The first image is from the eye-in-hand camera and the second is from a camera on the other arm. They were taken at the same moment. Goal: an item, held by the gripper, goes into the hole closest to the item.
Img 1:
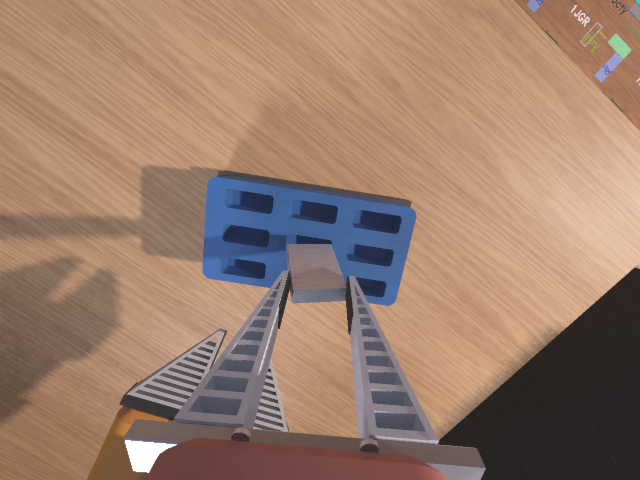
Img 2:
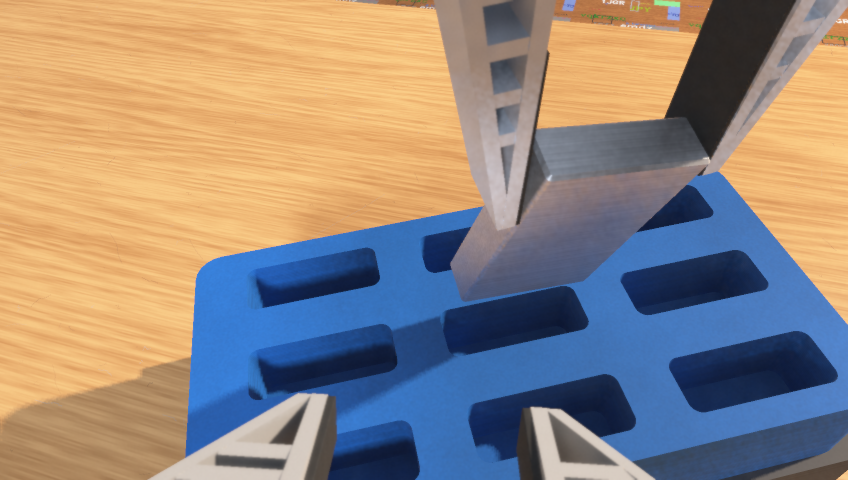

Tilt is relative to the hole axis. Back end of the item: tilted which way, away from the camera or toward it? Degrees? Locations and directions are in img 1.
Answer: Away from the camera, 15°
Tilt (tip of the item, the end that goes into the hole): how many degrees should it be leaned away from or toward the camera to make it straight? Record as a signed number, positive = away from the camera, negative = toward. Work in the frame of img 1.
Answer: 15°
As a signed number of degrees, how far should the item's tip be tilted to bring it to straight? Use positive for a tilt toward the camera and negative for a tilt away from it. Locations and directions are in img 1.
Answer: -15°
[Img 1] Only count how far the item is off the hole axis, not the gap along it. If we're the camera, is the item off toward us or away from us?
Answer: toward us
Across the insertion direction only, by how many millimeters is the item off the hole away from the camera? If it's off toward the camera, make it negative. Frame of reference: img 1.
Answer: -2 mm
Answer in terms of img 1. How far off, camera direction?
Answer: 2 mm too close to the camera.
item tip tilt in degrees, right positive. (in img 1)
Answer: -14
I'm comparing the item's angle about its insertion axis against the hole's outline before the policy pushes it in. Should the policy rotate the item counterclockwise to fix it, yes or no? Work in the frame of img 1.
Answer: No.
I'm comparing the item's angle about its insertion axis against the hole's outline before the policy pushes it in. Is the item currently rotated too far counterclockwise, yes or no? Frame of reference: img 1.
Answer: Yes.
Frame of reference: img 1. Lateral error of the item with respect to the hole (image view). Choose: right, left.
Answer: Right
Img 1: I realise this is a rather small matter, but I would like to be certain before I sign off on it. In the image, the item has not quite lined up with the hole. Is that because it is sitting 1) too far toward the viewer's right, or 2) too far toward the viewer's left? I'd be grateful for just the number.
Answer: 1
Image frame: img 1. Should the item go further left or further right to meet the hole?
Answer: left
